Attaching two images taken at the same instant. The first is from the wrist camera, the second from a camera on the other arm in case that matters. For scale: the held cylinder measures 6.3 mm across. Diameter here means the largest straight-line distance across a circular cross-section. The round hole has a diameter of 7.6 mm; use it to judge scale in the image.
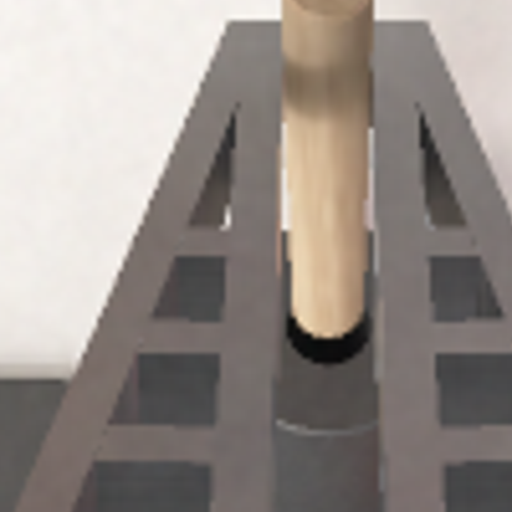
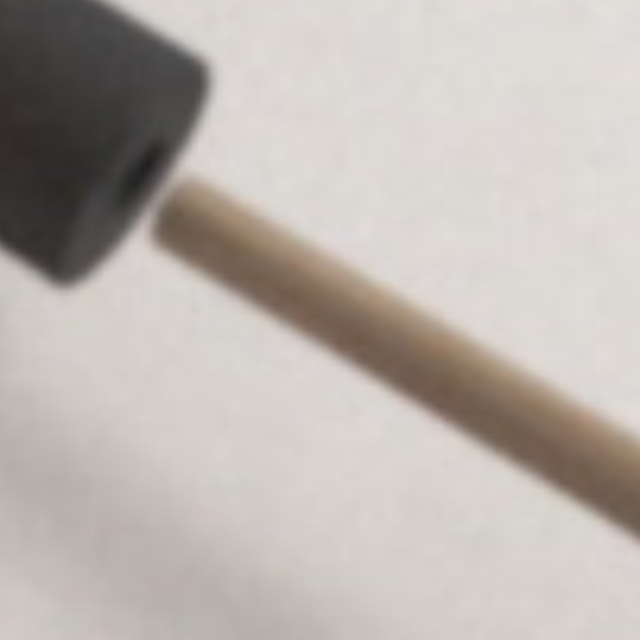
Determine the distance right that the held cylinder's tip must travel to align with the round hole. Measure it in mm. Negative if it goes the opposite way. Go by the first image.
0.1

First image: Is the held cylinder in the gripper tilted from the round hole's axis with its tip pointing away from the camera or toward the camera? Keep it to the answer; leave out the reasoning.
away

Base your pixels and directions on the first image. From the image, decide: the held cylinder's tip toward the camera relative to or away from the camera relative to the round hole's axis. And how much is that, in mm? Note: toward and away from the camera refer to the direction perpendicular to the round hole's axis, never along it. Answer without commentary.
away, 0.8 mm

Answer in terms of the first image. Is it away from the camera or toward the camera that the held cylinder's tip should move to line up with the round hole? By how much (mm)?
toward, 0.8 mm

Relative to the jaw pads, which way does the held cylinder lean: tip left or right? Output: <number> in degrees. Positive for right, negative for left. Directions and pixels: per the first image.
0

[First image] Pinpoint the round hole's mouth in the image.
[328, 325]

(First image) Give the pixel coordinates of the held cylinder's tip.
[327, 305]

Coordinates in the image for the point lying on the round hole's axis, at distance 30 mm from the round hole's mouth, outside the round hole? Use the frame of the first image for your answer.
[328, 182]

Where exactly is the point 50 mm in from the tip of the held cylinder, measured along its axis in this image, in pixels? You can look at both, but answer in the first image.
[327, 57]

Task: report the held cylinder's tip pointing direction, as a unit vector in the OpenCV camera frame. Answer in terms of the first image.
[0.00, 0.57, 0.82]

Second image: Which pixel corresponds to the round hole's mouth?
[137, 178]

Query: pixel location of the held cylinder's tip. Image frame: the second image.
[168, 206]

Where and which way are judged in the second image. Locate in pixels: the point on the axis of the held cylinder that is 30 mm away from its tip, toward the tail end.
[542, 431]

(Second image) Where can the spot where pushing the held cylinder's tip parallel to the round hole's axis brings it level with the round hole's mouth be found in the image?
[135, 185]

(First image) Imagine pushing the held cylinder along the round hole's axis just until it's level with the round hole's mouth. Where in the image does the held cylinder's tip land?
[327, 317]

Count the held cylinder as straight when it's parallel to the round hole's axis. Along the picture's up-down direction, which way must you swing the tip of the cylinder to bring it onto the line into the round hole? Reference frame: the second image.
Upward
